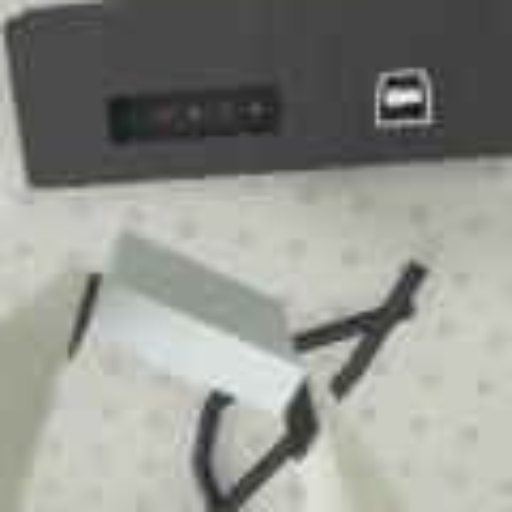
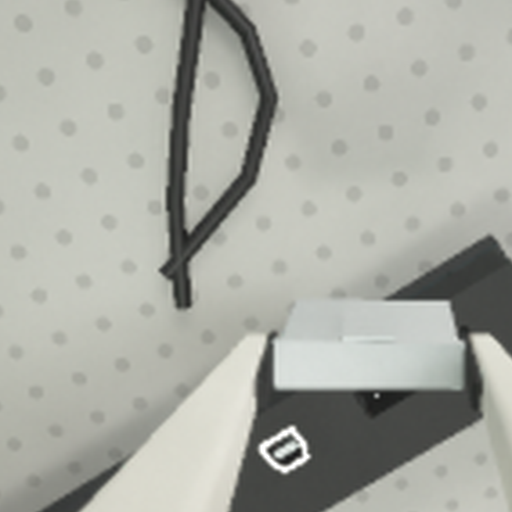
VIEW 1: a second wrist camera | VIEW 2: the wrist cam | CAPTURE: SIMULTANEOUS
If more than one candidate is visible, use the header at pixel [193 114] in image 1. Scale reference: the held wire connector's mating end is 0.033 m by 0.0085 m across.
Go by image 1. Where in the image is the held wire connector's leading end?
(193, 285)

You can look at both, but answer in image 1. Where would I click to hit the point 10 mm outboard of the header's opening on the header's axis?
(188, 123)

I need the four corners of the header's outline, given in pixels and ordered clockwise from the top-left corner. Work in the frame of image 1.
(105, 97), (279, 83), (282, 131), (110, 145)

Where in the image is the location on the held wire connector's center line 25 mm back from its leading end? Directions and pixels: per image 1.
(195, 341)

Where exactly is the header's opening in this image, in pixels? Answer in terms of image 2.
(417, 372)

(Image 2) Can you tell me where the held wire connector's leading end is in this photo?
(371, 318)

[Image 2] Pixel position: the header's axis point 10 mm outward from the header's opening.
(423, 387)

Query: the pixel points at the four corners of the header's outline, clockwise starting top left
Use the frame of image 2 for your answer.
(351, 392), (465, 323), (483, 352), (370, 419)

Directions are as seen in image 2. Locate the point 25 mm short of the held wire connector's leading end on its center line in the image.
(368, 360)

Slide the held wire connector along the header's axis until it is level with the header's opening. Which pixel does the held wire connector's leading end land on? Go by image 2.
(362, 288)

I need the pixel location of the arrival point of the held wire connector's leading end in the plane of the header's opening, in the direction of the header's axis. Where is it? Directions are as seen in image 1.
(205, 247)

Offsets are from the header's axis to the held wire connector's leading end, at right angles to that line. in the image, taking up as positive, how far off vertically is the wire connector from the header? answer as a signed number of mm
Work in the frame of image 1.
-26 mm

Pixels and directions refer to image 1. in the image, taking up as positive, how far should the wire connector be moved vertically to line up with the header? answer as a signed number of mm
+26 mm

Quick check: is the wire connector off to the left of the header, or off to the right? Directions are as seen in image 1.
It's off to the right.

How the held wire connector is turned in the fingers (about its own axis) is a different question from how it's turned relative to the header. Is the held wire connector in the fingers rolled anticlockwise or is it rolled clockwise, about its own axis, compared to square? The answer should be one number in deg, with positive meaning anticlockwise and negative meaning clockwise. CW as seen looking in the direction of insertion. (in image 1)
0.0

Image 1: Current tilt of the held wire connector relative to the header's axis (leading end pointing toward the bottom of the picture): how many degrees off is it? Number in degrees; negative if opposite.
-2.4

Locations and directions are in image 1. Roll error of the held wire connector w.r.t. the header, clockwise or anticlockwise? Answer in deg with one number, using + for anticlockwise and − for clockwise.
-31.7

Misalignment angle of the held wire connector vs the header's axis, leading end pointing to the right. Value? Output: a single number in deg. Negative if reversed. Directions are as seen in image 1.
-6.1

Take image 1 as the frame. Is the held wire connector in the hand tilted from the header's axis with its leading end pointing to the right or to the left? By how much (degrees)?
left, 6.1°
